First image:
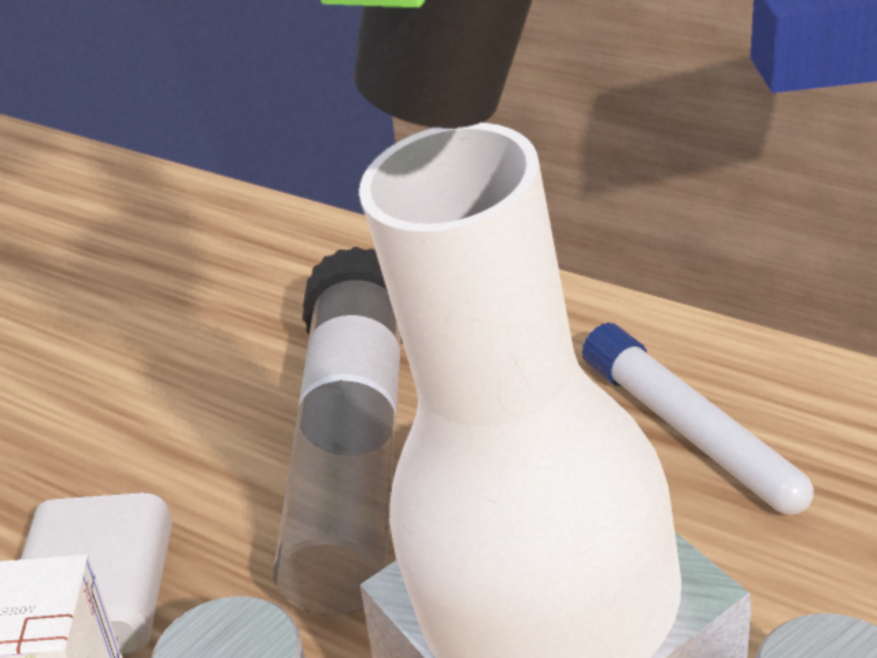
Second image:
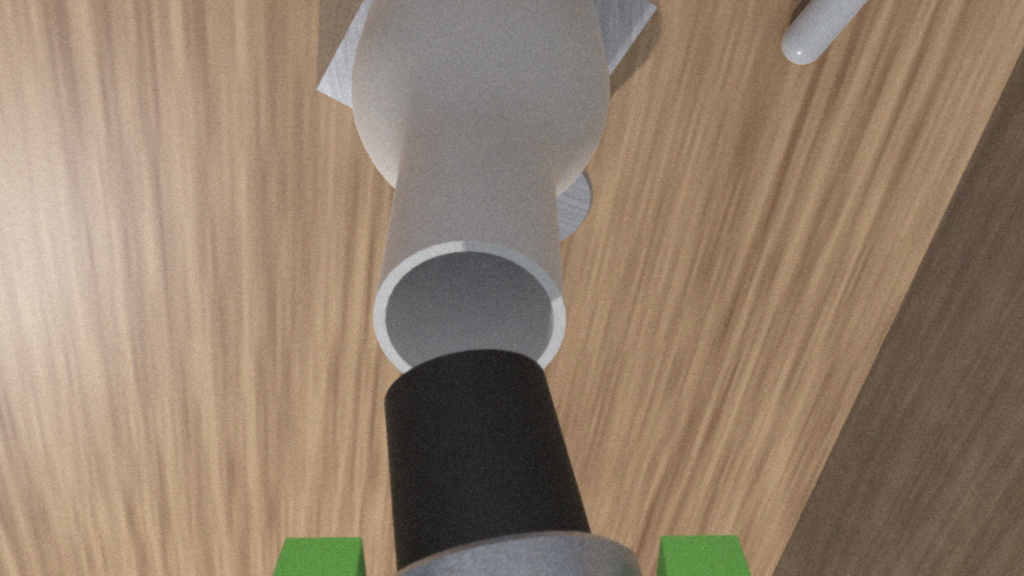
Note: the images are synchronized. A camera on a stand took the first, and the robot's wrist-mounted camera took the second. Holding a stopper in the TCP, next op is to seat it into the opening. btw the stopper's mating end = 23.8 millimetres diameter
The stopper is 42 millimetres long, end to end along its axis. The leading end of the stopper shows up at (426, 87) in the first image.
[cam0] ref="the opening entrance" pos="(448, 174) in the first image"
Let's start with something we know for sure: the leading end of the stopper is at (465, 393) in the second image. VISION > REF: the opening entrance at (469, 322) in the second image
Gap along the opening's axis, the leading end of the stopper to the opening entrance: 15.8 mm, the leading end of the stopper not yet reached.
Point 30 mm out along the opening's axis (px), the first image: (406, 1)
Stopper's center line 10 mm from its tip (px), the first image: (440, 27)
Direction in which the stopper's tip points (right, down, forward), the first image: [-0.20, 0.75, 0.63]
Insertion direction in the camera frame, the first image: [0.20, 0.74, 0.65]
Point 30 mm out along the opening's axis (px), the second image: (462, 468)
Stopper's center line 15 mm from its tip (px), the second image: (484, 496)
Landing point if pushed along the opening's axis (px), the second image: (469, 322)
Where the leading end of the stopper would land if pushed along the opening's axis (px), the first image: (447, 174)
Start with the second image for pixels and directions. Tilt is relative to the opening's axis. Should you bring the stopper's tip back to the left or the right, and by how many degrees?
The right, 12°
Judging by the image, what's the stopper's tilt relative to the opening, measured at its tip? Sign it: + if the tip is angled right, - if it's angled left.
-12°
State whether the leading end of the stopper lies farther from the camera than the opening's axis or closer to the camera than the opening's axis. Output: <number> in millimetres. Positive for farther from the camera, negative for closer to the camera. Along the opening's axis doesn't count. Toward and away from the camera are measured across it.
0
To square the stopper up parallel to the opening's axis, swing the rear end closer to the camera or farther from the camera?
Closer
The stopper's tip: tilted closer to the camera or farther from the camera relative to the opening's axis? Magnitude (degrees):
20 degrees closer
